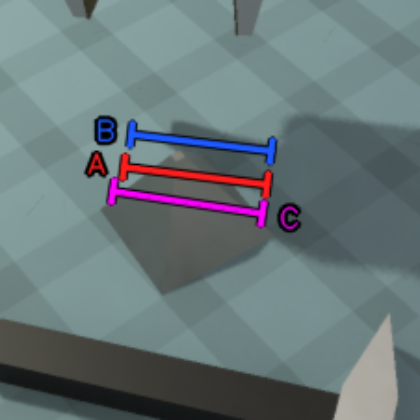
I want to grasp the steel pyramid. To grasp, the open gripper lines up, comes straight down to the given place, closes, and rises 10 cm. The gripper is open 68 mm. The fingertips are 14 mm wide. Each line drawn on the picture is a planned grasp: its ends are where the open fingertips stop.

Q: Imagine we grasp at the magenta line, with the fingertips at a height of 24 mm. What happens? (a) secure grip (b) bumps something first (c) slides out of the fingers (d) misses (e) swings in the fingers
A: c
